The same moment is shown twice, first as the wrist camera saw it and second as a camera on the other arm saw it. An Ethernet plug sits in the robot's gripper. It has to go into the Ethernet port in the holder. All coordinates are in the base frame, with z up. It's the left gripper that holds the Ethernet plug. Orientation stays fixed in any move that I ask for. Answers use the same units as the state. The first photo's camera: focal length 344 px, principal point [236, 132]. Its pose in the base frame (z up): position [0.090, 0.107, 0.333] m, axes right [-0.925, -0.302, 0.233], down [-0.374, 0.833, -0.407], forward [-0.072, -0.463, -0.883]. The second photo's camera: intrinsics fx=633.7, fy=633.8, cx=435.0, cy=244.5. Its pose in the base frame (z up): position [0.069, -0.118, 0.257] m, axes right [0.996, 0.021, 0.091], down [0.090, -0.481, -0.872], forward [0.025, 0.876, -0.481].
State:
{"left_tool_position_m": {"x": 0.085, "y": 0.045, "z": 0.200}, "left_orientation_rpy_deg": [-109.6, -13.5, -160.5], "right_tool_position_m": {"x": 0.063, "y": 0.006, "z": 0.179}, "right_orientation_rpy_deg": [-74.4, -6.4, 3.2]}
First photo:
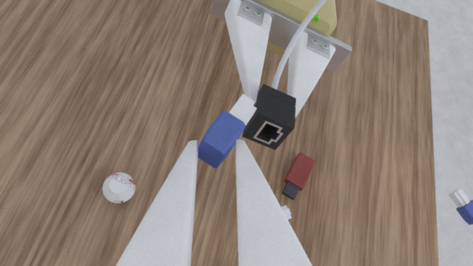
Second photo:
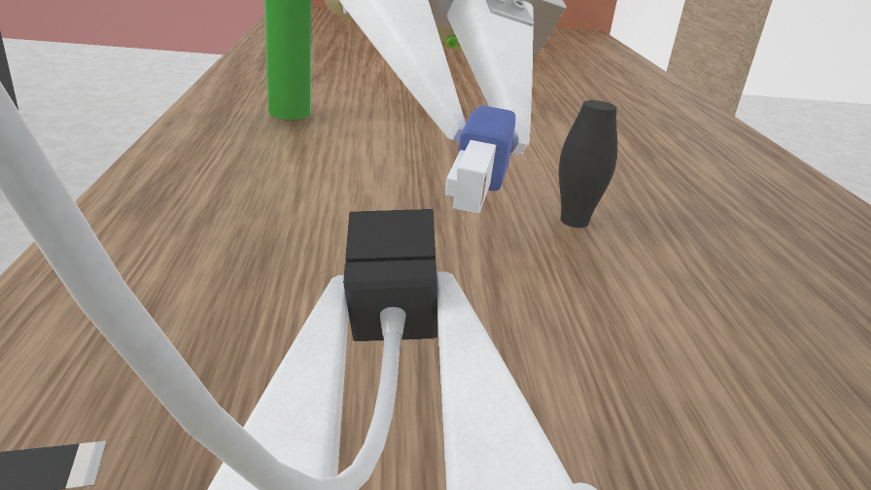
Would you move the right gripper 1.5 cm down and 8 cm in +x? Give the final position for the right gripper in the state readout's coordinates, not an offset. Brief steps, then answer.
Now at {"x": 0.063, "y": 0.006, "z": 0.179}
Move by {"x": 0.080, "y": 0.000, "z": -0.015}
x: 0.063 + 0.080 = 0.143
y: 0.006 + 0.000 = 0.006
z: 0.179 - 0.015 = 0.164
Answer: {"x": 0.143, "y": 0.006, "z": 0.164}
